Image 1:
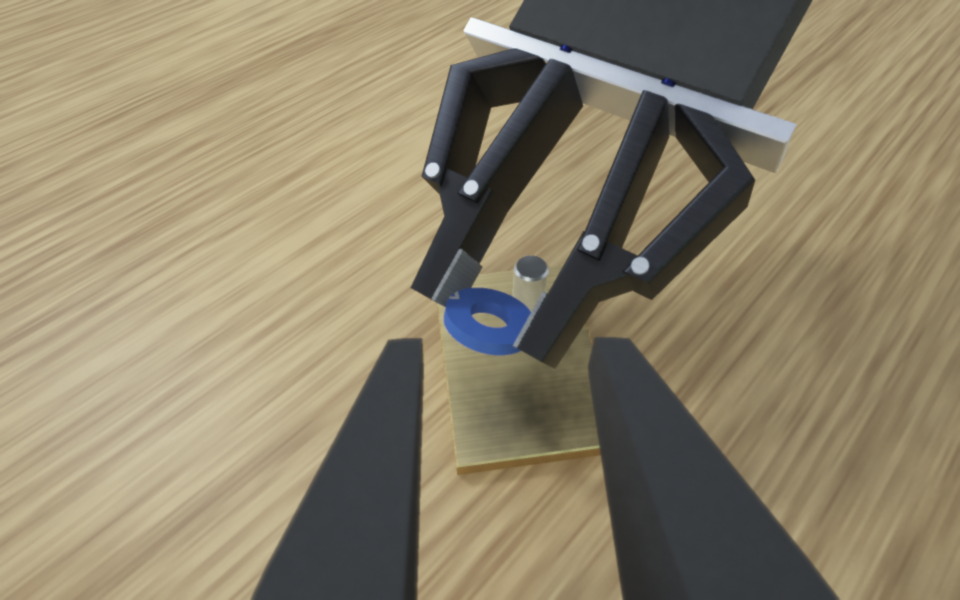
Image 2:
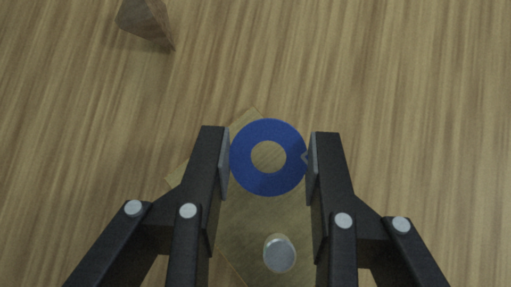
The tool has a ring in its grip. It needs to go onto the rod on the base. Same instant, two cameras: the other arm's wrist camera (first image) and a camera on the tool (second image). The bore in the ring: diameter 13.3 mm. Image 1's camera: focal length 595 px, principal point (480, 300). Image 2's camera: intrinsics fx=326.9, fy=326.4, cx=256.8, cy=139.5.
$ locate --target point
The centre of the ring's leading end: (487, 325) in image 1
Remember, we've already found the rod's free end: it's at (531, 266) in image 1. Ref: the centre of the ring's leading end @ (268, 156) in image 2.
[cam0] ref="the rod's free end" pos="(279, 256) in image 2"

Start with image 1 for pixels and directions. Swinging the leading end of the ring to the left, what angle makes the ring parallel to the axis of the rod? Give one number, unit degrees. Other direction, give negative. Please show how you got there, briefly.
Leading end at (487, 325)
10 mm back along its center line: (495, 300)
If it were straight, that would be at (487, 306)
The difference has a component of 6.9 px to the right
At about 3.28 px/mm, that's 6.9 / 3.28 = 2.1 mm
Its rear end leans asin(2.1 / 10) = 12° that way, so its leading end points to the left
So: -12
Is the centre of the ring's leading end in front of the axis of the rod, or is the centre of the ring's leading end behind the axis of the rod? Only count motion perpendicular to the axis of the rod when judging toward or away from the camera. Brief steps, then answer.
Leading end at (487, 325), rod at (531, 266)
Gap along the axis ≈ 9.6 mm
Pushed straight on, it lands at (487, 343)
Its miss has a component of 78.3 px toward the viewer
Scale that way ≈ 2.26 px/mm
Offset = 78.3 / 2.26 = 34.6 mm
So: In front
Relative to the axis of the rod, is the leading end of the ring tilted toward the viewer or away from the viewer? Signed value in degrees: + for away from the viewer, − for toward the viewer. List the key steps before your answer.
If it were straight, the ring would be seen about 36° from end-on
It's seen about 54° from end-on
Its rear end leans 54 - 36 = 18° away from the viewer, so its leading end points toward the viewer
So: -18
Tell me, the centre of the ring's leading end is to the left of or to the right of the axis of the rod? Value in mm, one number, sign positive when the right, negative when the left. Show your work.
Leading end at (487, 325), rod at (531, 266)
Gap along the axis ≈ 9.6 mm
Pushed straight on, it lands at (487, 343)
Its miss has a component of 40.1 px to the left
Scale that way ≈ 2.89 px/mm
Offset = 40.1 / 2.89 = 13.9 mm
So: -13.9
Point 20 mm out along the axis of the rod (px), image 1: (534, 226)
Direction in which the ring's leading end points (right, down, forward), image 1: [-0.22, 0.80, 0.56]
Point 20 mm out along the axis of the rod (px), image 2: (282, 265)
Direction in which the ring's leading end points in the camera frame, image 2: [0.08, -0.17, 0.98]
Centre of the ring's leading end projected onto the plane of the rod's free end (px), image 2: (268, 159)
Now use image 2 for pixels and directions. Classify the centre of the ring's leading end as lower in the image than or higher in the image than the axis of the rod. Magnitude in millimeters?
37.0 mm higher
